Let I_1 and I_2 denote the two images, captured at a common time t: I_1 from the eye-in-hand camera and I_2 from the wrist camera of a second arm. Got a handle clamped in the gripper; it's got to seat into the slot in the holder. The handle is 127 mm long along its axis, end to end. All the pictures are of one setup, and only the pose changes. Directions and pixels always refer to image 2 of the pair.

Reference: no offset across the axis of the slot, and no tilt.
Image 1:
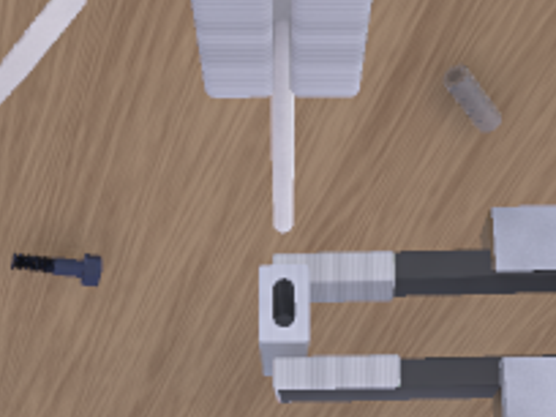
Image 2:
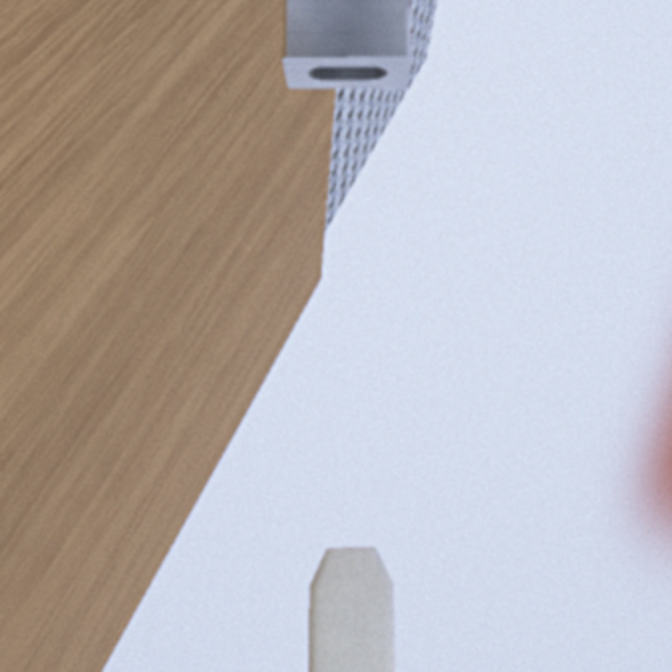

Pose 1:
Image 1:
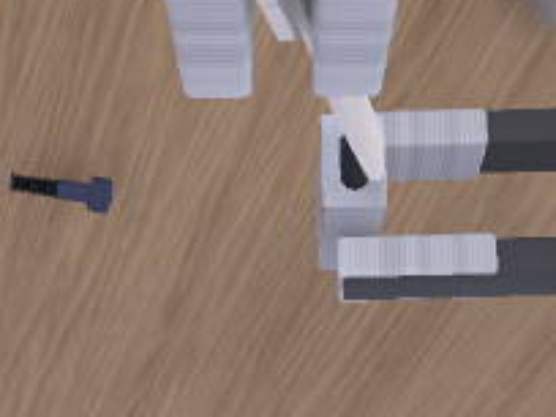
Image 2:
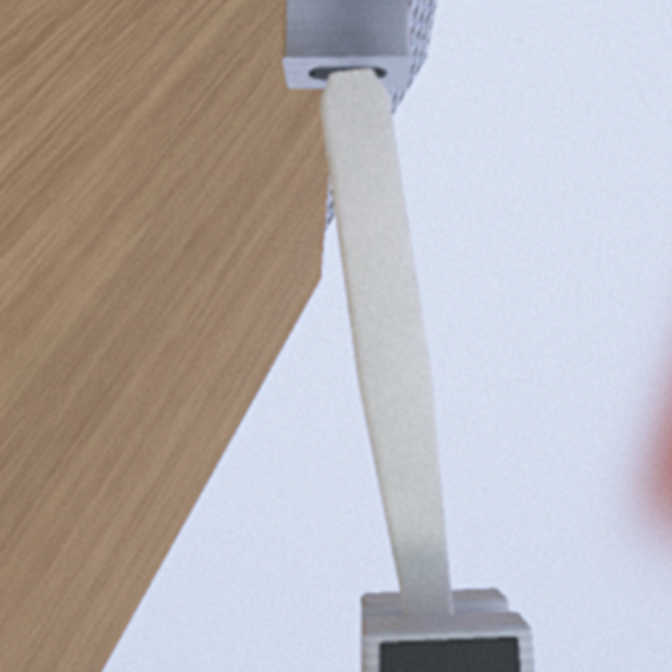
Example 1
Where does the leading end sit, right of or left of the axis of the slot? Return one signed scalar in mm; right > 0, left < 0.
0.4

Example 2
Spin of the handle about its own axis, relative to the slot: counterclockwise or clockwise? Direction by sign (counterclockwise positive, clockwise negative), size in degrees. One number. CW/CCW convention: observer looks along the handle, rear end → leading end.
0

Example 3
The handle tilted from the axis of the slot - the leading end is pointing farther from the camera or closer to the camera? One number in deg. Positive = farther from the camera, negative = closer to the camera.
-11

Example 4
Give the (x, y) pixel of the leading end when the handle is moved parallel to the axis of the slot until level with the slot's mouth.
x=350, y=62
